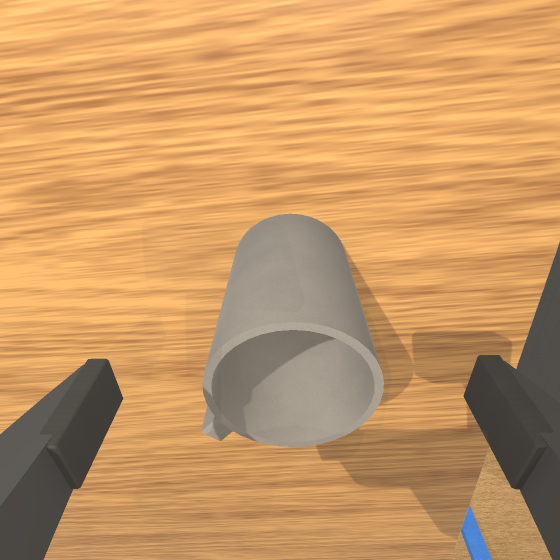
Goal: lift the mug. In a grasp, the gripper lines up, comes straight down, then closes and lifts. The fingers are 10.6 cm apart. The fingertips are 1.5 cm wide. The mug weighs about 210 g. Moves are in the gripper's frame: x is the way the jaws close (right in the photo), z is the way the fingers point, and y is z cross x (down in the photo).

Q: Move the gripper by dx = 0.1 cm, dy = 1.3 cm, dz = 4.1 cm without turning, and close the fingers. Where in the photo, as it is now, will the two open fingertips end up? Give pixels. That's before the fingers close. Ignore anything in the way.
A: [167, 327] and [421, 324]

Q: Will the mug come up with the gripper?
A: Yes

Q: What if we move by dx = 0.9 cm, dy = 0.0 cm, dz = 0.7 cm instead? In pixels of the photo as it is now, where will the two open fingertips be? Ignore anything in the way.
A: [154, 361] and [488, 358]

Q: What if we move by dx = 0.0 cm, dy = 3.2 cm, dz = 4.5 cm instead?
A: [175, 353] and [407, 351]

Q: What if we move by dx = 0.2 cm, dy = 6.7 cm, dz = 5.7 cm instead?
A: [196, 385] and [394, 383]

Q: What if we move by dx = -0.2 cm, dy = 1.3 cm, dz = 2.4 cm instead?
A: [147, 354] and [427, 352]

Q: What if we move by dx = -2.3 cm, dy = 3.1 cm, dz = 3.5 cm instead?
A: [116, 368] and [361, 366]

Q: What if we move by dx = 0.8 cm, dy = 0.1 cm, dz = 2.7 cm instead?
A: [169, 325] and [459, 321]
